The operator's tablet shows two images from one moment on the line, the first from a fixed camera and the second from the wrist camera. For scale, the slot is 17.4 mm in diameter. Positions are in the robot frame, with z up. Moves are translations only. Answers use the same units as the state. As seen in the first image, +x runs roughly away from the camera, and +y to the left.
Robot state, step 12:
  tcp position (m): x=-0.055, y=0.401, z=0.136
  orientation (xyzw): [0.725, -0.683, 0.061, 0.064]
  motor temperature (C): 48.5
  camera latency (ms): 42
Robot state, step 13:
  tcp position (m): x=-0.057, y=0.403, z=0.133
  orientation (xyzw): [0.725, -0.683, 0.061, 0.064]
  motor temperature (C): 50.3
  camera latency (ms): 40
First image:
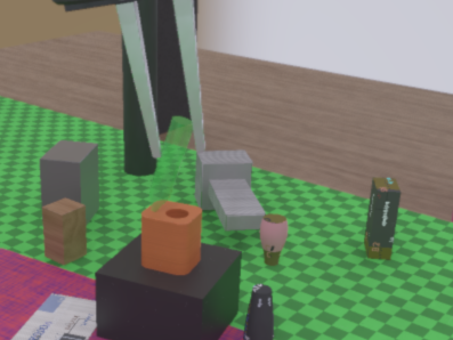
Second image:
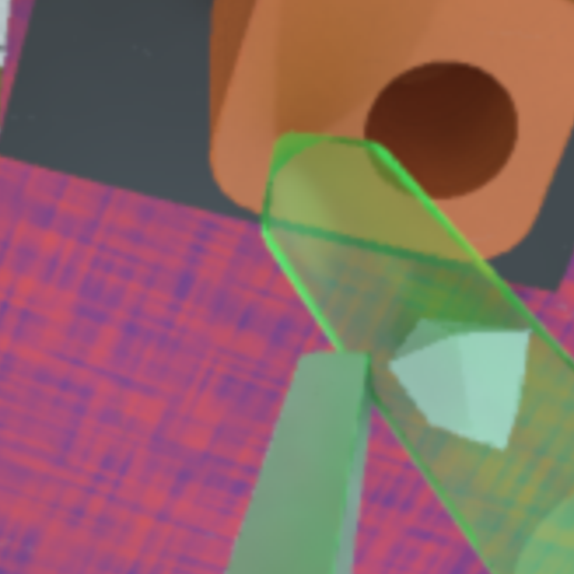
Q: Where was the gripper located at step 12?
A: x=-0.055, y=0.401, z=0.136
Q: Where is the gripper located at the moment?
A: x=-0.057, y=0.403, z=0.133
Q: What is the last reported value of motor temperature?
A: 50.3 C
